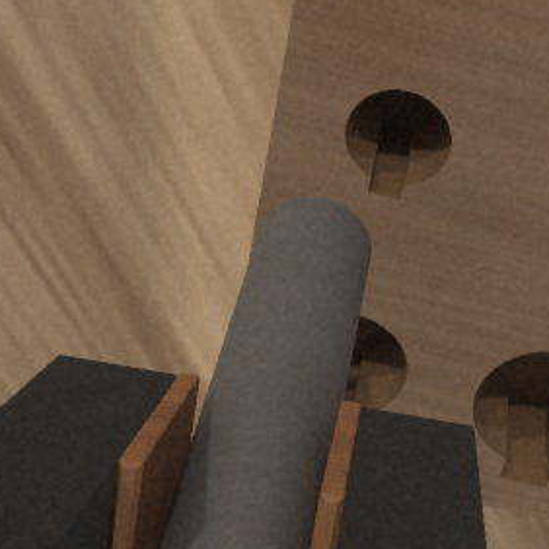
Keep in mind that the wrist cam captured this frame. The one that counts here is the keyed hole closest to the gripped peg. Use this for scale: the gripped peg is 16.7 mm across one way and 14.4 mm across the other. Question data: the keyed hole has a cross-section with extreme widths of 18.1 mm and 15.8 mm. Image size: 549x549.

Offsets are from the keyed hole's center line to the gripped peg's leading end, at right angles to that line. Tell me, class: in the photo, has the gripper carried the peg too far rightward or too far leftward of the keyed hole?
It has carried it too far leftward.
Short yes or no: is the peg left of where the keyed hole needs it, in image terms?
Yes
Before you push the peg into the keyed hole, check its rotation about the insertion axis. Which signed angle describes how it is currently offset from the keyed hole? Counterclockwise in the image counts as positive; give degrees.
+4°
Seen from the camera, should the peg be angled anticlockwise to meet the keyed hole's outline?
No
